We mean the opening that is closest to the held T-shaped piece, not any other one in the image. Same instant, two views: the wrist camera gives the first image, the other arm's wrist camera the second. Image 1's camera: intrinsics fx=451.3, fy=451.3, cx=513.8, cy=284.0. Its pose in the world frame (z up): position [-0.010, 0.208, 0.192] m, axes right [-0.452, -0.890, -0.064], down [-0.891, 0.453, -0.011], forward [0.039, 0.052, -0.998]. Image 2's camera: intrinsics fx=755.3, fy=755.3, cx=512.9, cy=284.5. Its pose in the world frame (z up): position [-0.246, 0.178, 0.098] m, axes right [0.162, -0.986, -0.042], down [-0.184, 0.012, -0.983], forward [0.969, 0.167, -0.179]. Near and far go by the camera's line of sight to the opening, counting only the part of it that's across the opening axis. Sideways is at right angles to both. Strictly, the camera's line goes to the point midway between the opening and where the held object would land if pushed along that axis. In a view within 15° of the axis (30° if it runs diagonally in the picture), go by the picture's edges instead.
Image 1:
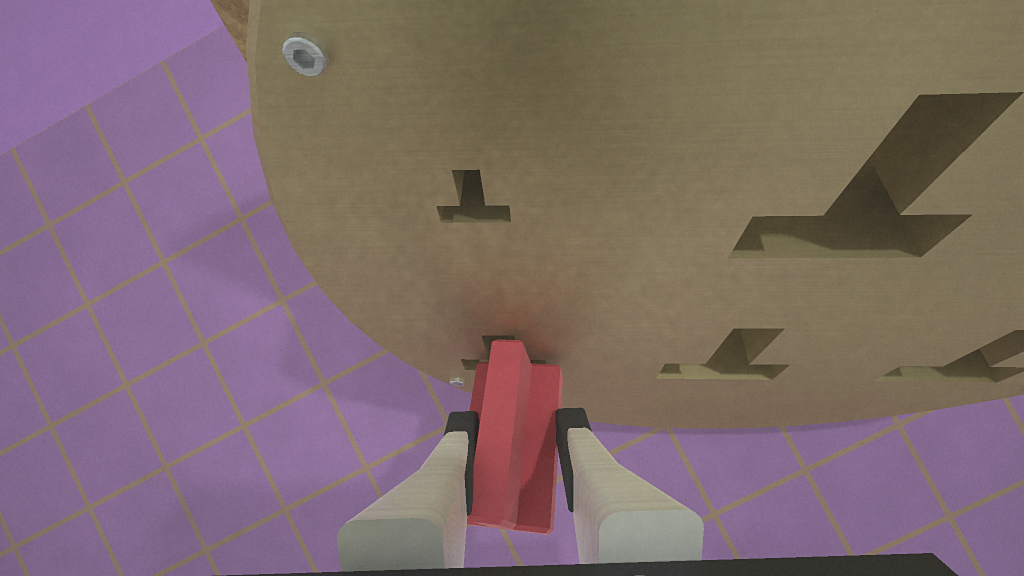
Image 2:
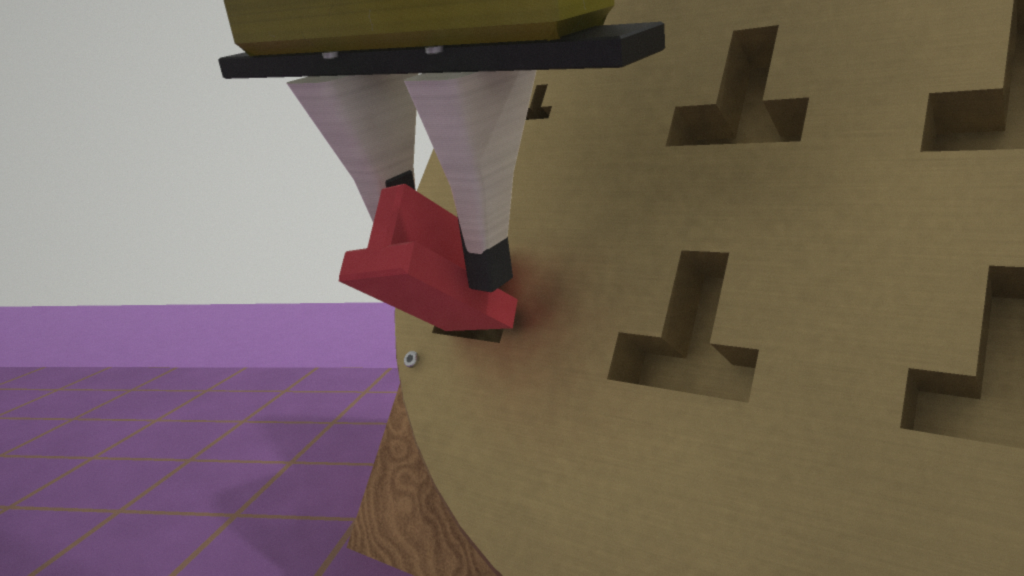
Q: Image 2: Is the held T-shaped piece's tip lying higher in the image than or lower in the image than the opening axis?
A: Higher
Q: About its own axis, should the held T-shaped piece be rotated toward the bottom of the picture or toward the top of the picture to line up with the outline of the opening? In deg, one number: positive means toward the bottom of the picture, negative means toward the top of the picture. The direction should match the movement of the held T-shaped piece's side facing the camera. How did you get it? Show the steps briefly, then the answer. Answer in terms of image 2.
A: Across its tip, its midline runs from (481, 327) to (495, 253)
Matched to the opening, that would run from (477, 326) to (498, 253)
So it's rolled about 7° toward the top of the picture
Final answer: 7
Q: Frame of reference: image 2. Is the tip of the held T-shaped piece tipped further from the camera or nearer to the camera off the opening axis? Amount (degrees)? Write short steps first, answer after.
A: If it were straight, the held T-shaped piece would be seen about 41° from end-on
It's seen about 45° from end-on
Its rear end leans 45 - 41 = 4° further from the camera, so its tip points nearer to the camera
Final answer: Nearer, 4°
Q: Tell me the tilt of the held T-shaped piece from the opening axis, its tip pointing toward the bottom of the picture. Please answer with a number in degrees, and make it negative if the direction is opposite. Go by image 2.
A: -3
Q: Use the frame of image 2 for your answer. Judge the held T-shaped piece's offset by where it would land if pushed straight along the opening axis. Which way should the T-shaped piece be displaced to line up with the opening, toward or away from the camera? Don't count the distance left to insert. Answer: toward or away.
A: away
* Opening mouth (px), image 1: (501, 354)
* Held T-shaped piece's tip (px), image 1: (515, 356)
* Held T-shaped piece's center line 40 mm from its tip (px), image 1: (498, 501)
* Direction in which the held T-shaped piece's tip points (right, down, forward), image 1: [0.11, -0.86, 0.50]
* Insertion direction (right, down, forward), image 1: [0.03, -0.85, 0.53]
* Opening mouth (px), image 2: (477, 296)
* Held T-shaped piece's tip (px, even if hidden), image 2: (488, 289)
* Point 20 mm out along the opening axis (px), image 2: (438, 272)
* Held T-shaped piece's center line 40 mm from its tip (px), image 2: (395, 238)
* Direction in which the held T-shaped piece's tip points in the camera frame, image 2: [0.60, 0.35, 0.72]
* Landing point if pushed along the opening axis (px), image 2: (490, 291)
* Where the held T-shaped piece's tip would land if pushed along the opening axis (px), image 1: (516, 351)
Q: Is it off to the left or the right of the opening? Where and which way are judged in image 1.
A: right
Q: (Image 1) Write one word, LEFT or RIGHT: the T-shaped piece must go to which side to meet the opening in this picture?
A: LEFT
